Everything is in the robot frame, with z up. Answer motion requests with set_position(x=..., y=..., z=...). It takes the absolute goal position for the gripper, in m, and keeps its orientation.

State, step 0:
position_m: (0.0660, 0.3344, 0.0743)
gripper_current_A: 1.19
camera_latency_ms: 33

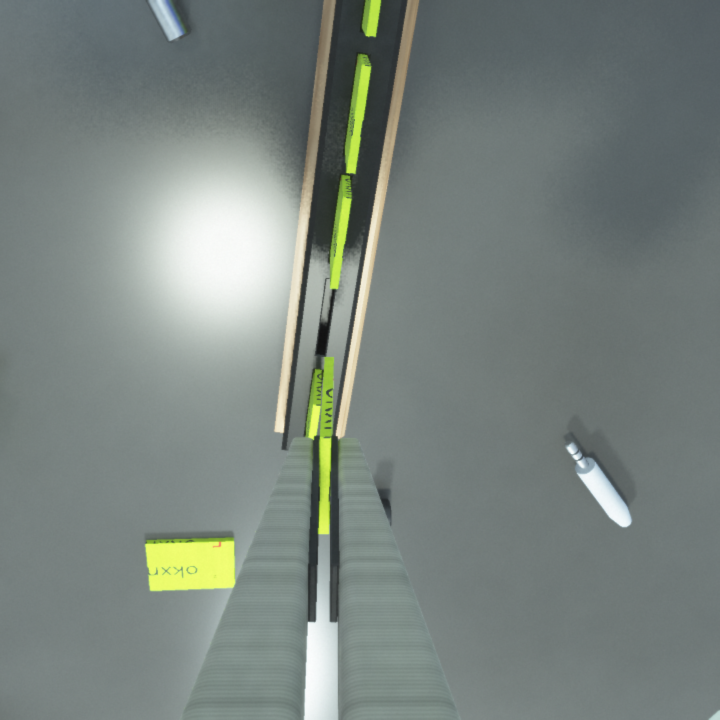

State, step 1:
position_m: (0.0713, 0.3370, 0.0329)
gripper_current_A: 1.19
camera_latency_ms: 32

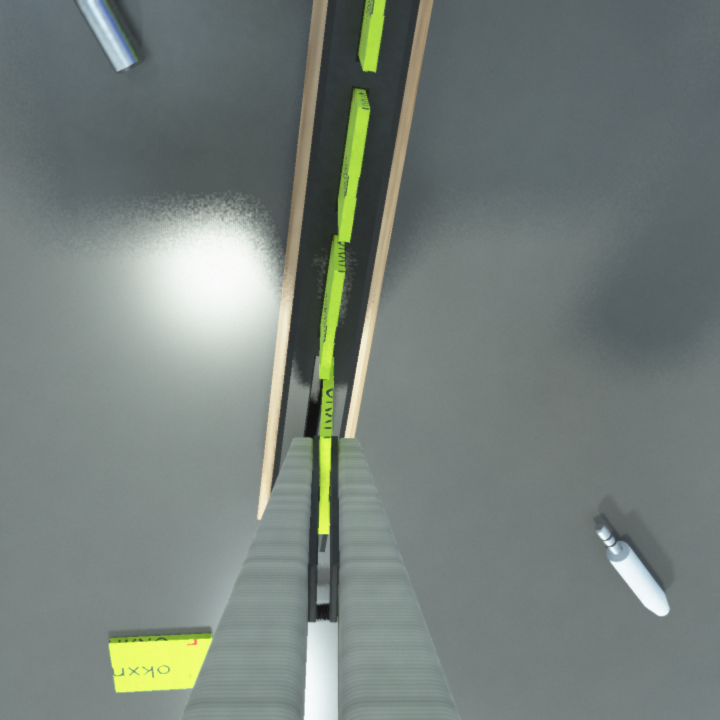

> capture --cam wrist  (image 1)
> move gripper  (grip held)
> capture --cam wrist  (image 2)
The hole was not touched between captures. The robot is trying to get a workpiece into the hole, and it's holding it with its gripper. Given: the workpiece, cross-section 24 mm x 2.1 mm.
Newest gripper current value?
1.19 A

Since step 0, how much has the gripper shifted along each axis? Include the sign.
(0.0053, 0.0026, -0.0414)

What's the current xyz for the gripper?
(0.0713, 0.3370, 0.0329)
